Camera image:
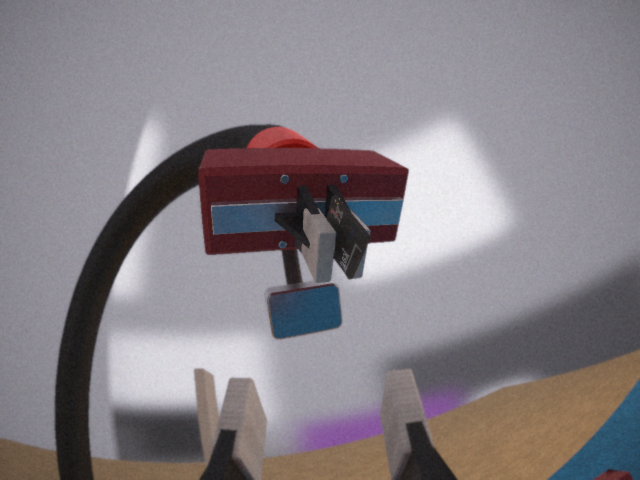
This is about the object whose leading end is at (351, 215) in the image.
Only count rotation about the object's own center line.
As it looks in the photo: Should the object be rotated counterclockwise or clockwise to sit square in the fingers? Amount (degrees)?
20° clockwise

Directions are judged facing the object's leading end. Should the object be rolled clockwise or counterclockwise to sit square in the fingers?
clockwise

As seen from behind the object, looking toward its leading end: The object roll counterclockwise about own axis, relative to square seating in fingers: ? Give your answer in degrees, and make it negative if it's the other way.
-20
